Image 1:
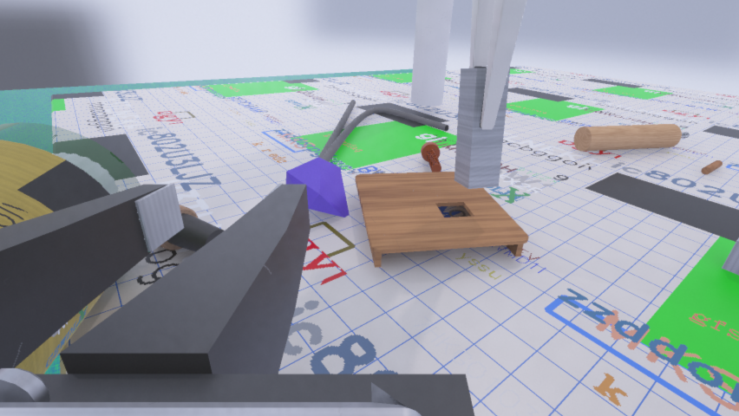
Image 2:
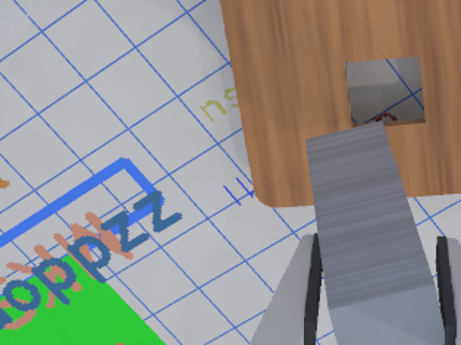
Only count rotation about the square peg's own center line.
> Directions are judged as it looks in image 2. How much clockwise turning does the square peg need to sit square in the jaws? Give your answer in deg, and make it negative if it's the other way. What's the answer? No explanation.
12
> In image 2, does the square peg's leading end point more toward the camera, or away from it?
away
